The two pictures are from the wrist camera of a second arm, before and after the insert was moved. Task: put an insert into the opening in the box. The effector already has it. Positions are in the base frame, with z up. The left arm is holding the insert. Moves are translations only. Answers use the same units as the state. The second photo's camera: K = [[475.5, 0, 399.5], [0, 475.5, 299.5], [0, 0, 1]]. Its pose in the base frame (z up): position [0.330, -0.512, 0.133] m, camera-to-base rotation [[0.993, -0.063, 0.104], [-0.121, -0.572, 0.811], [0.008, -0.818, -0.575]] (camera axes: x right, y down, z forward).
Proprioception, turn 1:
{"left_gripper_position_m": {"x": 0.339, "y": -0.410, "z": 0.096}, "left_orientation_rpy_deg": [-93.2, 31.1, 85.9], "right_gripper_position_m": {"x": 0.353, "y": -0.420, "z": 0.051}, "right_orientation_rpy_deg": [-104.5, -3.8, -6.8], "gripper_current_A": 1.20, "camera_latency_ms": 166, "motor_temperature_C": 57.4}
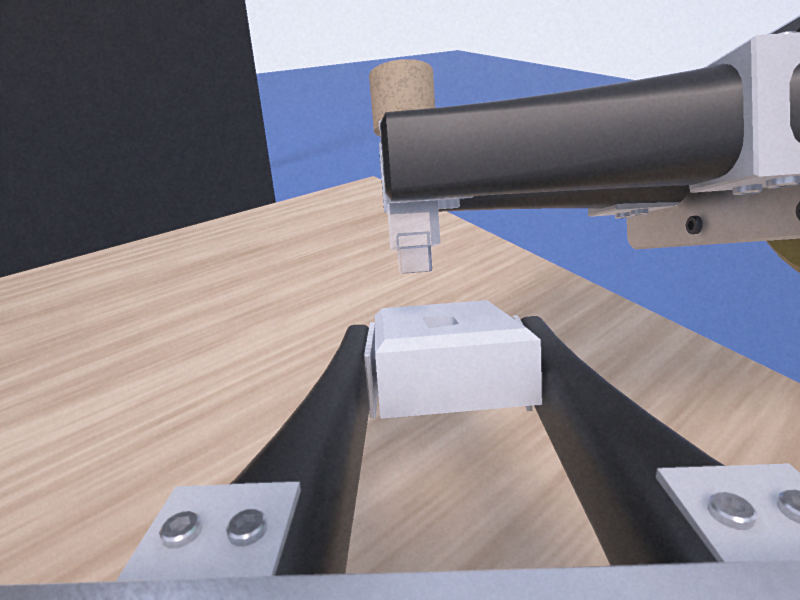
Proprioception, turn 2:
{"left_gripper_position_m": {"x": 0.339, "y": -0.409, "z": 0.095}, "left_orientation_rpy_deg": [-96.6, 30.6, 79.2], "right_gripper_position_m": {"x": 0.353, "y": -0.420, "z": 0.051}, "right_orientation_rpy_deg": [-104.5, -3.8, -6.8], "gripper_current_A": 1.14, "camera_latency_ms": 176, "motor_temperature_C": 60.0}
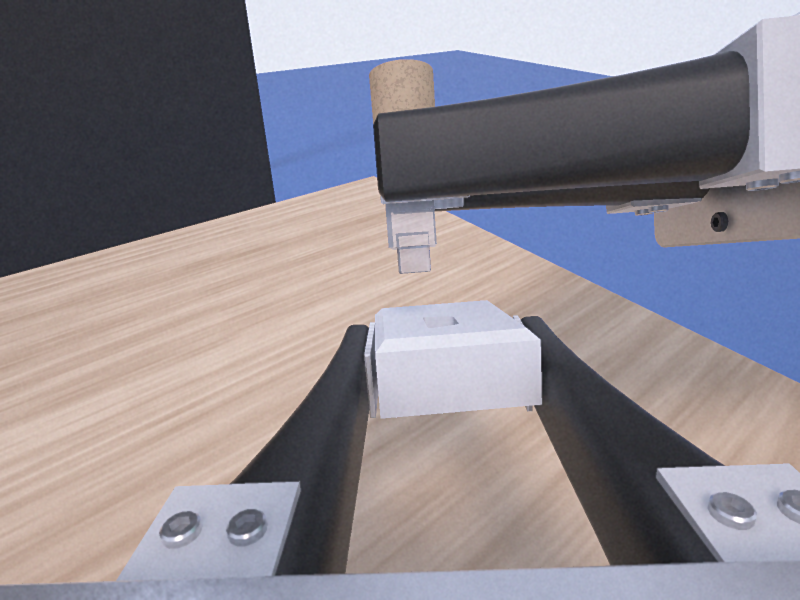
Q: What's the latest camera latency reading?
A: 176 ms
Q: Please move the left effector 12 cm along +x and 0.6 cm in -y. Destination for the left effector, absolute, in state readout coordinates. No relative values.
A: {"x": 0.459, "y": -0.415, "z": 0.095}
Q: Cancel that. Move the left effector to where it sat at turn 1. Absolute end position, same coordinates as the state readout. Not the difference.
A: {"x": 0.339, "y": -0.410, "z": 0.096}
